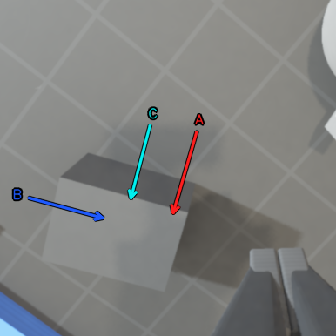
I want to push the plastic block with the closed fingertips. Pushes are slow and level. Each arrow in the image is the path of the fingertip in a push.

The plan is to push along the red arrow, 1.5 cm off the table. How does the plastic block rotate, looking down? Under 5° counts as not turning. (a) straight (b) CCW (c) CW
c
